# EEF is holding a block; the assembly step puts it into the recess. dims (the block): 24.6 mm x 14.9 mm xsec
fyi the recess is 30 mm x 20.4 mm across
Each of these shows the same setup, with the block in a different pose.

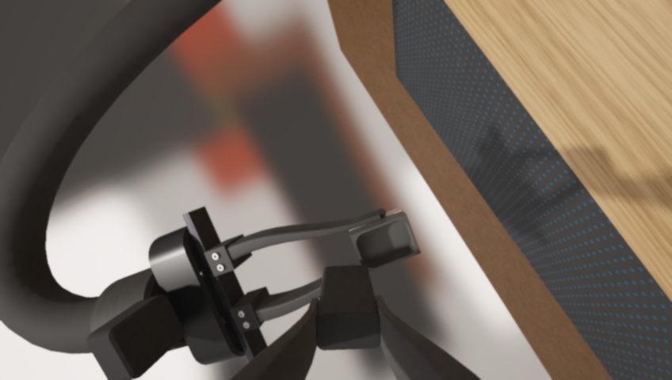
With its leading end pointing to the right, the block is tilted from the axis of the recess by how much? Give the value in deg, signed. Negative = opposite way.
0
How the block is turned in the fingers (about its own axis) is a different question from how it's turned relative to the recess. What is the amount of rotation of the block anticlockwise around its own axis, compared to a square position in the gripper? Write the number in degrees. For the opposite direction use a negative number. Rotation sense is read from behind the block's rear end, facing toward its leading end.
0
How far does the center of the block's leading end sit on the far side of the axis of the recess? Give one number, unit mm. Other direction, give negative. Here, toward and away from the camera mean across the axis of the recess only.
+13.6
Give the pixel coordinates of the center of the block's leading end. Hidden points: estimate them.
(346, 278)

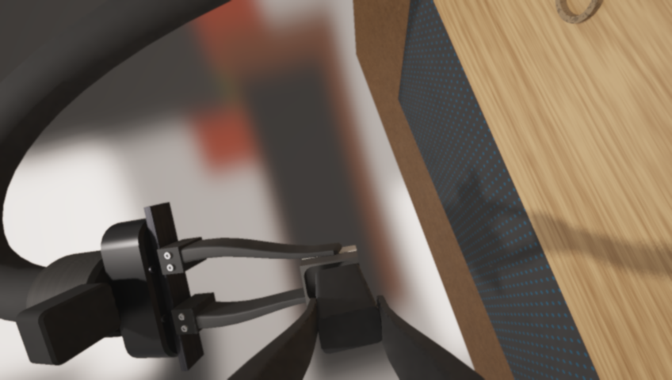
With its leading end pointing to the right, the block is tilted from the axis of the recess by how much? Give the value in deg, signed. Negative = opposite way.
-4
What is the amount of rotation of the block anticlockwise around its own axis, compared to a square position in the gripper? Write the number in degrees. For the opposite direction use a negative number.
+8
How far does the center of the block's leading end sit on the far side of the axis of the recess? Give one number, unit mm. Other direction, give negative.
-1.9
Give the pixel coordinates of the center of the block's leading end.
(339, 279)

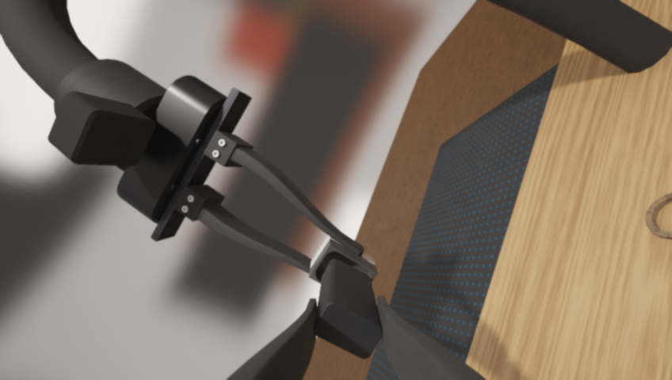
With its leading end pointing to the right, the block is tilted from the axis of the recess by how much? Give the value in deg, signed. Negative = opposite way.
+1
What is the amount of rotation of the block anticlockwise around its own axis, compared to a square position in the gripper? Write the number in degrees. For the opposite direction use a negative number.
-30
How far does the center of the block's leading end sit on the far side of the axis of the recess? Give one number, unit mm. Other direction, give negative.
-2.0
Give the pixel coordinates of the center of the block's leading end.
(346, 278)

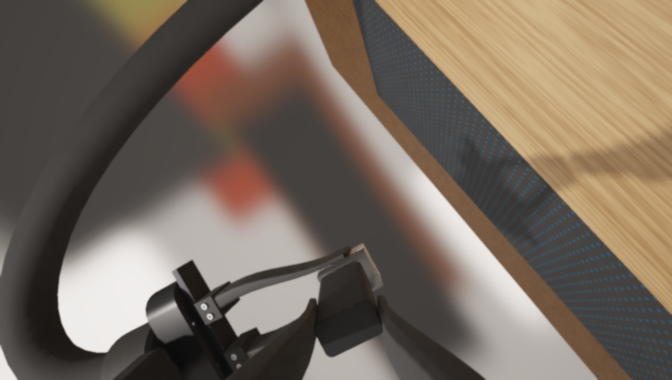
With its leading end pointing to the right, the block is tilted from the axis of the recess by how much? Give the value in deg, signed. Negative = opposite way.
-2
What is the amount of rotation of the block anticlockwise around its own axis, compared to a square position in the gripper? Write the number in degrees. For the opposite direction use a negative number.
+24
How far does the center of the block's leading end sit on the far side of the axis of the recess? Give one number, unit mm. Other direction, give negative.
-5.9
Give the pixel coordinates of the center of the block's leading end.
(344, 281)

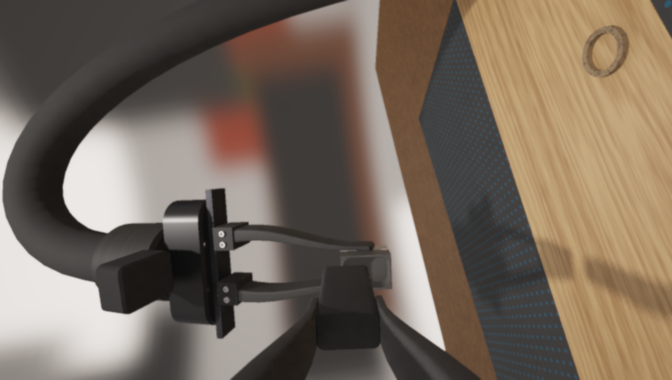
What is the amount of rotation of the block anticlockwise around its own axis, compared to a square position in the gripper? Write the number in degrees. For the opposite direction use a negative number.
0
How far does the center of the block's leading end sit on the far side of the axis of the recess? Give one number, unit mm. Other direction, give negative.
-9.0
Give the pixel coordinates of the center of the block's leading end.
(346, 278)

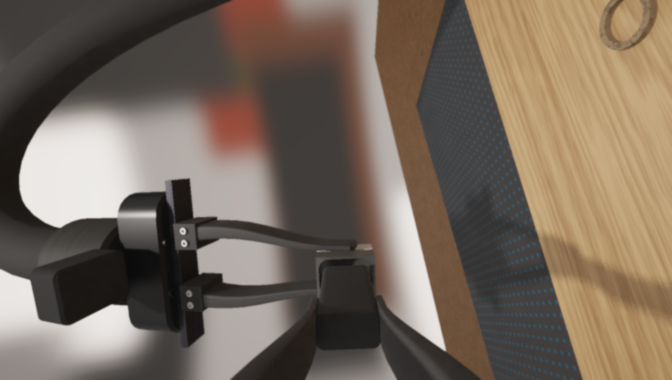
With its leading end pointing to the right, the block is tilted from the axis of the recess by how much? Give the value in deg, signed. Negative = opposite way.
0
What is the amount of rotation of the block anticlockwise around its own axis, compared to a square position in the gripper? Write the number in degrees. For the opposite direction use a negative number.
0
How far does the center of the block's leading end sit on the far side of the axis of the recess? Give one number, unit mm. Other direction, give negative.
0.0
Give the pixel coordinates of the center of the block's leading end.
(346, 278)

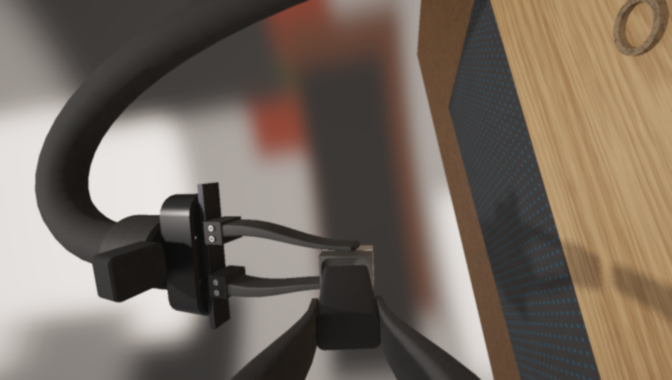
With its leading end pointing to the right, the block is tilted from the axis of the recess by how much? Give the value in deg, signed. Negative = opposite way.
-7
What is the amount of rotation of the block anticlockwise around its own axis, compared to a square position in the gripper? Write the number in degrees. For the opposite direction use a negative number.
0
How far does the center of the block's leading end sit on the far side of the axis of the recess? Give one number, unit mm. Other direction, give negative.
-6.1
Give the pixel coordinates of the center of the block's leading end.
(346, 278)

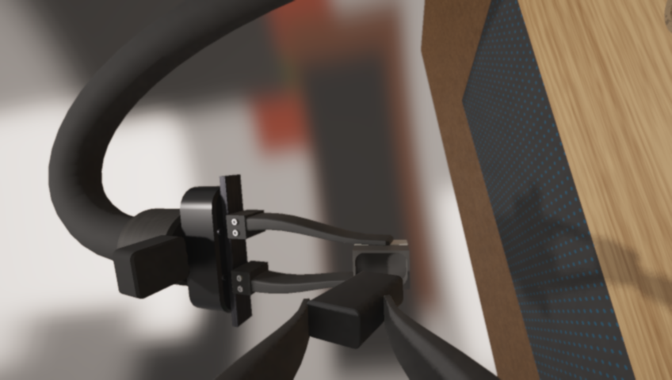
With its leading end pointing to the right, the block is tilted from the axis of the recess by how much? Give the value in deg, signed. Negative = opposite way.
+21
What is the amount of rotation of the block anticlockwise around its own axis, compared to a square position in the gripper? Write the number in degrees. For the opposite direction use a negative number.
-2
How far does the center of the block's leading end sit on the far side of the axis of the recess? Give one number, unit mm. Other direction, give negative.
+3.6
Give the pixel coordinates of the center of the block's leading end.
(381, 286)
